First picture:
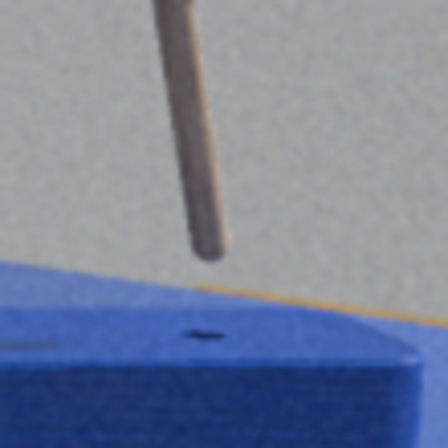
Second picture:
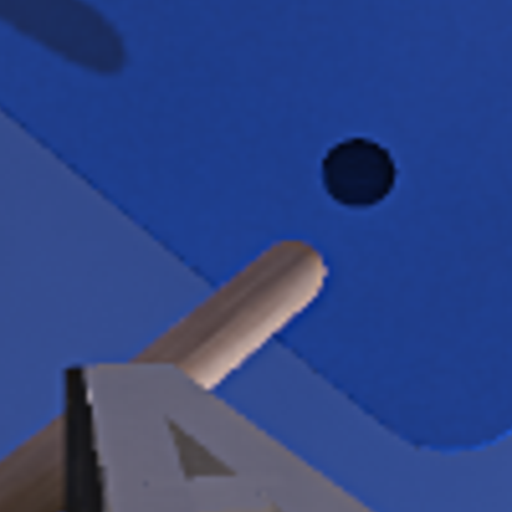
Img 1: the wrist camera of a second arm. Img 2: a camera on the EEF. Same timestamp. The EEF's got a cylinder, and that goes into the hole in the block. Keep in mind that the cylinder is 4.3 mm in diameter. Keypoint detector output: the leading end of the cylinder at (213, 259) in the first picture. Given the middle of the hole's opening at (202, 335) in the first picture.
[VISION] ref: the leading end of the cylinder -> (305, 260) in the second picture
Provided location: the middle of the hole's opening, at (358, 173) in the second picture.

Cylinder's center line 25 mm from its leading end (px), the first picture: (179, 45)
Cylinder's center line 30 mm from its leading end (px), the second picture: (53, 469)
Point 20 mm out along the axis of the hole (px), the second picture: (336, 302)
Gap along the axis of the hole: 9.1 mm
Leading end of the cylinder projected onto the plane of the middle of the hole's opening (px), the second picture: (317, 204)
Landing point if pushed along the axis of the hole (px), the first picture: (208, 341)

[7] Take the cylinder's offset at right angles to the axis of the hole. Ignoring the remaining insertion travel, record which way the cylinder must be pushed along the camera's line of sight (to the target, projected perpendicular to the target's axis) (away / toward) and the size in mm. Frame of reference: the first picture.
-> Away, 3.6 mm

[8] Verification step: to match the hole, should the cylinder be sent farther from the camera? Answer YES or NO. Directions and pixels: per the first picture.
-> YES

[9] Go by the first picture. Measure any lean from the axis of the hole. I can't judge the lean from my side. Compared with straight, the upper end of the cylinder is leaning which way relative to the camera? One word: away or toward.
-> toward

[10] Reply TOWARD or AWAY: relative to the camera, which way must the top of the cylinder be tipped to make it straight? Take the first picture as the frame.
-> AWAY

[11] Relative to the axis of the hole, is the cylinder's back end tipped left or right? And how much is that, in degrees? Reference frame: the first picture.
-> Left, 11°

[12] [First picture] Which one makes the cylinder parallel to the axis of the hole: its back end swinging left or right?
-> Right
